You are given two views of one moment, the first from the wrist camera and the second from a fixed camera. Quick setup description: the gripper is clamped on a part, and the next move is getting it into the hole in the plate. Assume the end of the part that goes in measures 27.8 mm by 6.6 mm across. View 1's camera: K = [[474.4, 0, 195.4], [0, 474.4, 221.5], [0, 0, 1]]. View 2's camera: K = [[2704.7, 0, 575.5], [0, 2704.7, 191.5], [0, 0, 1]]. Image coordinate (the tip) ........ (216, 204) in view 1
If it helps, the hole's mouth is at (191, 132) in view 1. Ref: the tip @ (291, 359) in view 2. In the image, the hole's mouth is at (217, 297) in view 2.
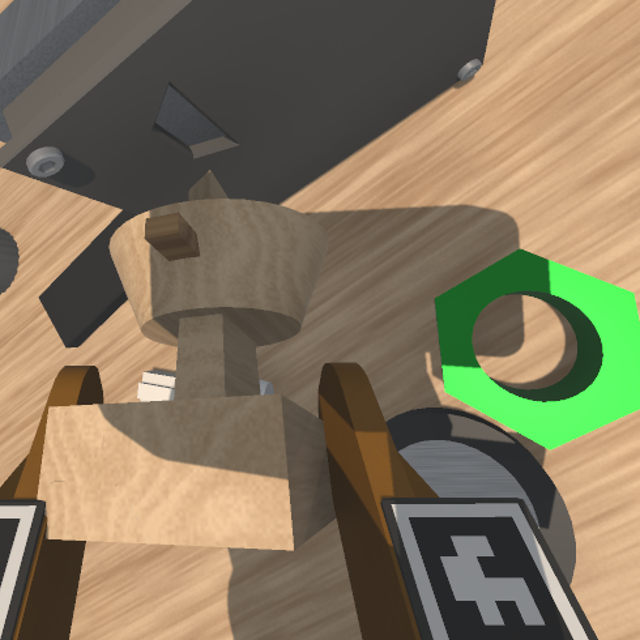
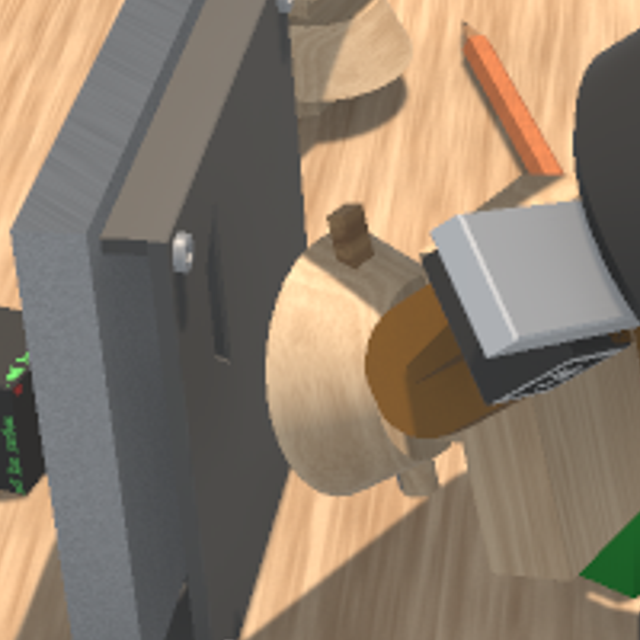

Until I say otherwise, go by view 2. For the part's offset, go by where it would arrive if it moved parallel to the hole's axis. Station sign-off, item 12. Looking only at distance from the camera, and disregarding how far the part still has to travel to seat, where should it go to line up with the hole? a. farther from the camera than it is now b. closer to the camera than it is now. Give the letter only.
b
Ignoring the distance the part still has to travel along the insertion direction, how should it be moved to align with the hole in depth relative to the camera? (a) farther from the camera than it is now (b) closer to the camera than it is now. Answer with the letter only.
b
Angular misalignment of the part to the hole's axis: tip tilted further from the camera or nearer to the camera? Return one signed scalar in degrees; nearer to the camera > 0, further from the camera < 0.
-26
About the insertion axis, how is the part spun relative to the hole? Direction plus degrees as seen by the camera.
CW 9°
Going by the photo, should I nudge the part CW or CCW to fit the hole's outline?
Nudge it 9° CCW.
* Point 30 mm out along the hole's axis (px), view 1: (263, 252)
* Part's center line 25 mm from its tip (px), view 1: (220, 317)
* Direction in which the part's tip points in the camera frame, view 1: [-0.01, -0.89, 0.46]
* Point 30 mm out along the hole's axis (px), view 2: (393, 305)
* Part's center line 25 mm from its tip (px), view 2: (413, 366)
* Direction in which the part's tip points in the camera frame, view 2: [-0.86, -0.02, 0.52]
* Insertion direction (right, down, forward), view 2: [-1.00, -0.04, 0.09]
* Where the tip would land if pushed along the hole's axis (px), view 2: (215, 355)
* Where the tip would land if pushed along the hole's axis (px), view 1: (190, 158)
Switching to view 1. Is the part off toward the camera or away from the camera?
away from the camera
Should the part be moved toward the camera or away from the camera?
toward the camera
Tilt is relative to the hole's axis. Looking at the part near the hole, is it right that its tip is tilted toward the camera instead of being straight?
No
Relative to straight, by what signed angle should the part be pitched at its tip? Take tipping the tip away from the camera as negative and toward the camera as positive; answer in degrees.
+10°
